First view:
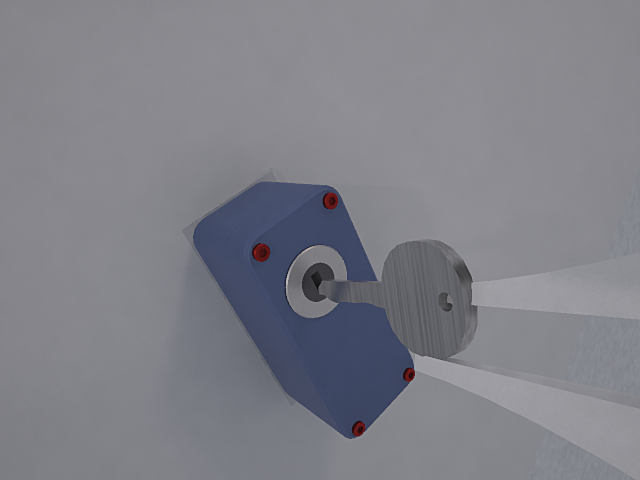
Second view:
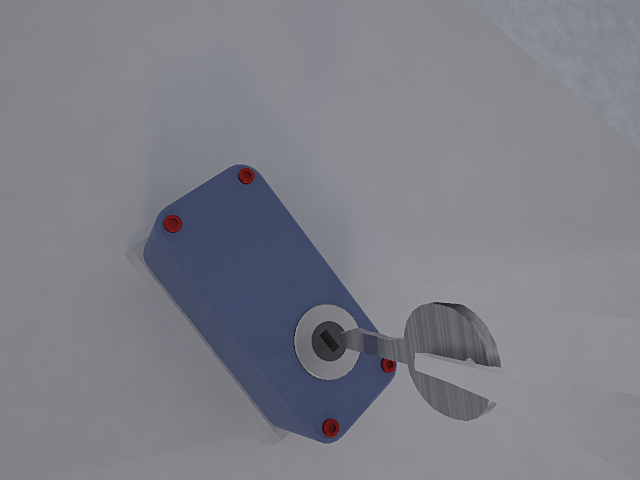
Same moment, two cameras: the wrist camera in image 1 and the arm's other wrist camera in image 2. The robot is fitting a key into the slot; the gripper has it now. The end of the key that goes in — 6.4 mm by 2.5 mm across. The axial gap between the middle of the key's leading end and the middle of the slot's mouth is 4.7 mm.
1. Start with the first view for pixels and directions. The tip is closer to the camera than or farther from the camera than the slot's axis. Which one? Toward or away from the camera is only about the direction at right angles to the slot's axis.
Closer
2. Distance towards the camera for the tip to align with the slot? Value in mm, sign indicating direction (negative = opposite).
-1.3
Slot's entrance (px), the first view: (318, 282)
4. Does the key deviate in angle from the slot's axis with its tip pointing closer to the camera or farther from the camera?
Farther
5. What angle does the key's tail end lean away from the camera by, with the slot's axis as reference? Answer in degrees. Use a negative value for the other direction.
-8
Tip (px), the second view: (341, 335)
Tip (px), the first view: (322, 290)
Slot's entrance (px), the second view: (329, 341)
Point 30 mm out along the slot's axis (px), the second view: (380, 336)
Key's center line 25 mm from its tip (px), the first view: (372, 294)
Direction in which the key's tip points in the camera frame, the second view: [-0.51, 0.05, 0.86]
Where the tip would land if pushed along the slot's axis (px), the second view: (334, 336)
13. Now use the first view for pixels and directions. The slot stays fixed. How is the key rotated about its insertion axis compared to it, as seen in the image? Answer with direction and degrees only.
clockwise 27 degrees
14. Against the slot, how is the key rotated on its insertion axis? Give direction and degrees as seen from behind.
Clockwise 27°
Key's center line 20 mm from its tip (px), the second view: (381, 344)
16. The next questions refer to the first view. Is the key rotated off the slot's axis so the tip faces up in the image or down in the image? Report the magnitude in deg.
8 degrees down
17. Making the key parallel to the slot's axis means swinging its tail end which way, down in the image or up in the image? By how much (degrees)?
8 degrees down
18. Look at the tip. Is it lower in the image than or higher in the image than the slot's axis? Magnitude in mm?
1.9 mm lower
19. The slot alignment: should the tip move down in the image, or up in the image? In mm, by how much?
1.9 mm up
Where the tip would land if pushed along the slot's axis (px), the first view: (313, 286)
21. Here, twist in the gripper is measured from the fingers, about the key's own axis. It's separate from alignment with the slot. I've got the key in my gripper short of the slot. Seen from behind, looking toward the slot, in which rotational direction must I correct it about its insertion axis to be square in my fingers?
Clockwise
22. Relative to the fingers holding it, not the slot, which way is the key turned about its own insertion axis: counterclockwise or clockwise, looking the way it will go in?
Counterclockwise
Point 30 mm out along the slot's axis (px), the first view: (385, 305)
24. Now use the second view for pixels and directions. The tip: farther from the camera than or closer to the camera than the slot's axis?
Farther
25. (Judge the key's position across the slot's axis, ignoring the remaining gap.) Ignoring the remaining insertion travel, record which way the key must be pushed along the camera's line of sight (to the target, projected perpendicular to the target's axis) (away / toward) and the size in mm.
Toward, 1.9 mm
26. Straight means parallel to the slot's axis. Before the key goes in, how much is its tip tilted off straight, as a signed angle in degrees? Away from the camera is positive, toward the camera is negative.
-5°
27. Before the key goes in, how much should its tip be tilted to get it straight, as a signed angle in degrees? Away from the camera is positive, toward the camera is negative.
+5°
